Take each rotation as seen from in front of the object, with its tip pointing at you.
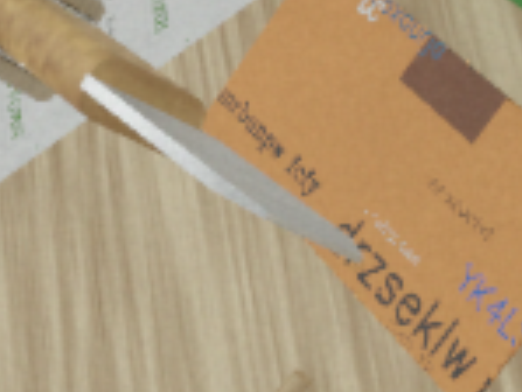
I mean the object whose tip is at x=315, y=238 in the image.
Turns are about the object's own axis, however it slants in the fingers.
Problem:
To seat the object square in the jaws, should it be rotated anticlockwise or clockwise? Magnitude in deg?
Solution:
Clockwise, 3°
